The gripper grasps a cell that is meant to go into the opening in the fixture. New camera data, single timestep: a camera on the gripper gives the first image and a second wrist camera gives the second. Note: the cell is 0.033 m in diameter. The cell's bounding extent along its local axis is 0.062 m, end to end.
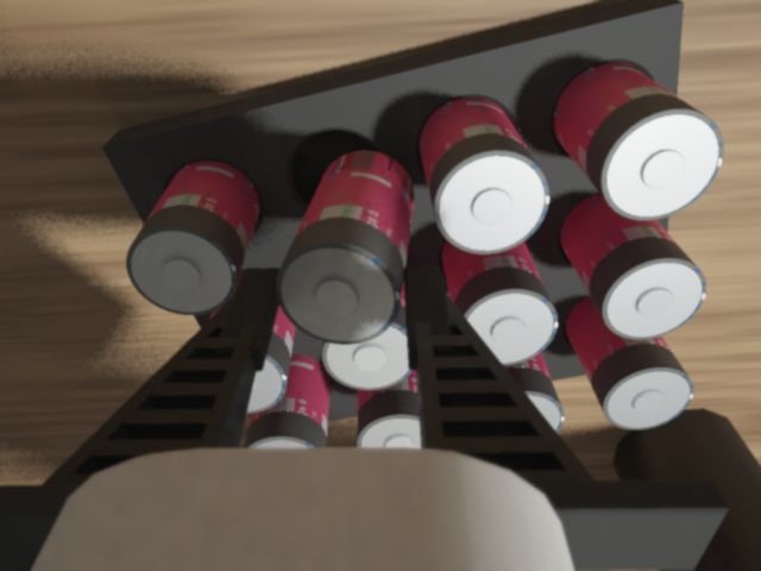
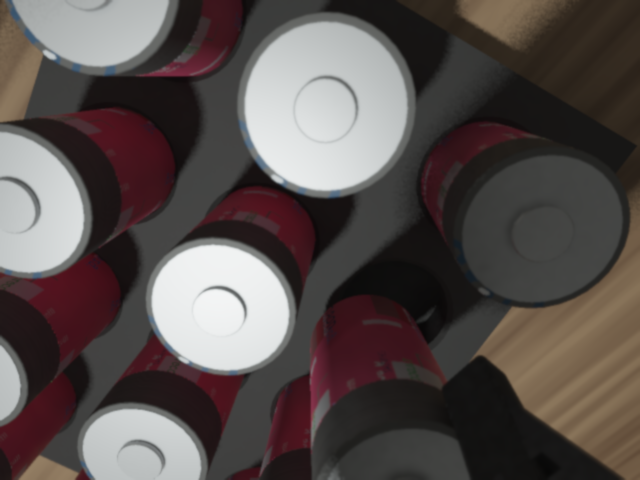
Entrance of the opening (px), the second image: (394, 312)
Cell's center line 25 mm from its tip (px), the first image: (357, 230)
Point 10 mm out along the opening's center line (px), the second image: (396, 328)
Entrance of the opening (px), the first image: (337, 176)
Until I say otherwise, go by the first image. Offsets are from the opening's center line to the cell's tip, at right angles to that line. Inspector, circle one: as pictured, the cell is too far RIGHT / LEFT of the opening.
Right
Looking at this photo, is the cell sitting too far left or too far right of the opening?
It's sitting too far right.
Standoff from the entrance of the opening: 10 mm
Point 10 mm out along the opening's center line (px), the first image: (336, 188)
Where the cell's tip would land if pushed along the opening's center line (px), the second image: (364, 329)
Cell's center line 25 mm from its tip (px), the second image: (377, 391)
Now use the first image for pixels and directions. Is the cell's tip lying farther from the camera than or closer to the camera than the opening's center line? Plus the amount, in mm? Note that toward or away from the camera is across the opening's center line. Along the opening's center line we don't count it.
2 mm farther
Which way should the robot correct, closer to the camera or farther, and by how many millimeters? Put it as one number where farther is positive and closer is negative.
-2 mm
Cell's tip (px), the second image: (365, 346)
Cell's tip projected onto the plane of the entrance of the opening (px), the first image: (367, 182)
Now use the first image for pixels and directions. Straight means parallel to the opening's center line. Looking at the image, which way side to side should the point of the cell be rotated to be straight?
Left
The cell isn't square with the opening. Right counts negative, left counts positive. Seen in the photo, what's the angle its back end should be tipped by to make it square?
-8°
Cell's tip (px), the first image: (367, 195)
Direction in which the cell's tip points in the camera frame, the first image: [0.11, -0.57, 0.82]
